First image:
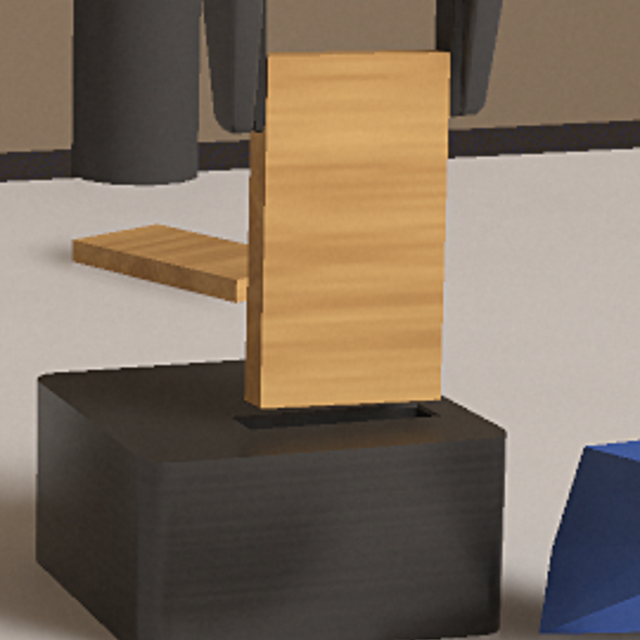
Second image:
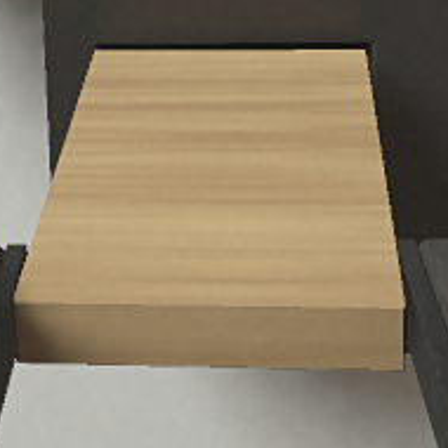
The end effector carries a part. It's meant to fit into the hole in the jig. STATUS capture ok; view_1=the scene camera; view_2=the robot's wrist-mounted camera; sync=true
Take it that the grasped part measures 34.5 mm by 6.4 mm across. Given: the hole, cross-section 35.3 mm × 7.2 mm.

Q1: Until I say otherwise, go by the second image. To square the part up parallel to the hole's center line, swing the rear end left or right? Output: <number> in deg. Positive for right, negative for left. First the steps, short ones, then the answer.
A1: Tip at (229, 73)
50 mm back along its center line: (213, 264)
If it were straight, that would be at (225, 241)
The difference has a component of 12.4 px left
At about 10.41 px/mm, that's 12.4 / 10.41 = 1.2 mm
Its rear end leans asin(1.2 / 50) = 1° that way, so its tip points right
Answer: 1
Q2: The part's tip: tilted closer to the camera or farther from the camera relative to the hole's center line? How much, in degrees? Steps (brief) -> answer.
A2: If it were straight, the part would be seen about 19° from end-on
It's seen about 22° from end-on
Its rear end leans 22 - 19 = 3° farther from the camera, so its tip points closer to the camera
Answer: Closer, 3°
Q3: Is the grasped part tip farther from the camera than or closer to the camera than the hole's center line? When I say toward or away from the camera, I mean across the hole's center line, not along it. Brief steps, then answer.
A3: The second image: tip at (229, 73), hole at (234, 73)
The first image: tip at (342, 400), hole at (335, 416)
Let g be the gap along the axis, d the offset away from the second image's camera, and s the offset to the right in the second image
s ≈ -0.7 mm
In the second image it looks 0.0 mm out along the axis: 0.32 g + 0.95 d + 0.01 s = 0.0
In the first image it looks 2.8 mm out along the axis: 0.96 g + 0.25 d - 0.12 s = 2.8
Solving: g = 3.1 mm, d = -1.0 mm
Answer: Closer
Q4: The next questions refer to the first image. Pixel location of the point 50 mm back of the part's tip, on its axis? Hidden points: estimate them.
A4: (349, 124)
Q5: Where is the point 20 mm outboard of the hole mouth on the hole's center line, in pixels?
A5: (338, 308)
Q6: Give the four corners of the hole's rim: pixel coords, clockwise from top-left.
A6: (235, 417), (416, 404), (436, 415), (252, 428)
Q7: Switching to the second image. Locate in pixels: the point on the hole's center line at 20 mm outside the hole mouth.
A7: (234, 128)
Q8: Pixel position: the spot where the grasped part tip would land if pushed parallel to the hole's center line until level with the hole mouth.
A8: (229, 65)
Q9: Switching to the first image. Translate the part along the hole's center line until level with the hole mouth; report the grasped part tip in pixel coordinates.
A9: (342, 417)
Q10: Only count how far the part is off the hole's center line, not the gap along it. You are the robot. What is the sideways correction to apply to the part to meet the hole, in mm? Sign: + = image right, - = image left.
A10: -1.1 mm
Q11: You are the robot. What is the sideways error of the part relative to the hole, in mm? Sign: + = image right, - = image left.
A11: +1.1 mm
